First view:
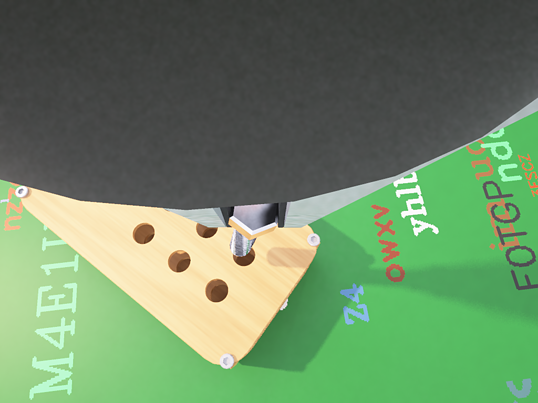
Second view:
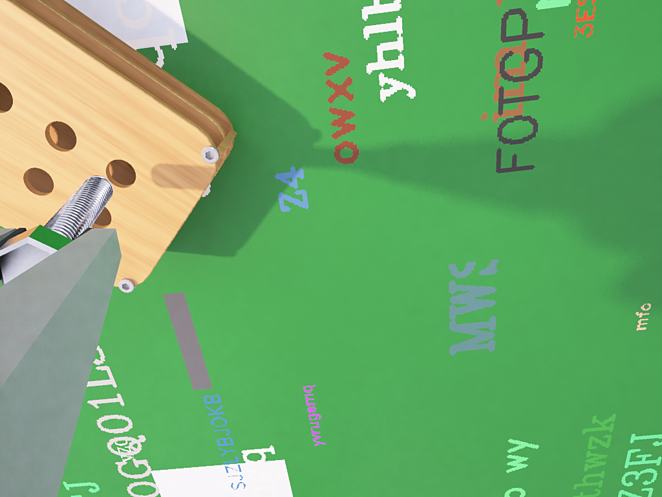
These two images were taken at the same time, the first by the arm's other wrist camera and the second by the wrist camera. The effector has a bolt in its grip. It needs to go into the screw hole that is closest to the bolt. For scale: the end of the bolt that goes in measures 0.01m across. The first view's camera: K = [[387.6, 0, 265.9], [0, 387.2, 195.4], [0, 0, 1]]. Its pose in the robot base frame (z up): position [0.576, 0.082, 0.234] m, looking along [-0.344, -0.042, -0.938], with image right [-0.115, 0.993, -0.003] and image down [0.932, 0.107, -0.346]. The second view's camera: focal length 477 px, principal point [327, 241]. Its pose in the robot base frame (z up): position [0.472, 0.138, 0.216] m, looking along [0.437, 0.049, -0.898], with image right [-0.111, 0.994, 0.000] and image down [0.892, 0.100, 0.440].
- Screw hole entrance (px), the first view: [243, 255]
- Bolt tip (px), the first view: [240, 246]
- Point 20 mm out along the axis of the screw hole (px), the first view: [241, 246]
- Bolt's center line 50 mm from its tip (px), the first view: [252, 215]
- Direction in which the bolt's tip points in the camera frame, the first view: [-0.15, 0.33, 0.93]
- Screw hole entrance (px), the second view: [120, 173]
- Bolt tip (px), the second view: [99, 188]
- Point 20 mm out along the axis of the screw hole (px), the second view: [98, 191]
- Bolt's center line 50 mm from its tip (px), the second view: [46, 254]
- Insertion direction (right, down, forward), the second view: [0.00, -0.44, 0.90]
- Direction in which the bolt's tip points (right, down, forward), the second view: [-0.15, -0.44, 0.88]
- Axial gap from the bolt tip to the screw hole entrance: 17.4 mm
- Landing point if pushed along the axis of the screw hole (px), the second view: [118, 172]
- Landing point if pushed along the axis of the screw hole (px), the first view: [242, 254]
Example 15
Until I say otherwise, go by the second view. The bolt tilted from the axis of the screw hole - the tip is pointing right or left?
Left
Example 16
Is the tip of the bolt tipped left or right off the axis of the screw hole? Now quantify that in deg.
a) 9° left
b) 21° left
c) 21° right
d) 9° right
a
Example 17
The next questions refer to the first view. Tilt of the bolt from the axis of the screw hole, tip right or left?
Left
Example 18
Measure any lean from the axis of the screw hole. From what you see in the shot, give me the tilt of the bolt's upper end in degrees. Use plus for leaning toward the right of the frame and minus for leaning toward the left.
9°
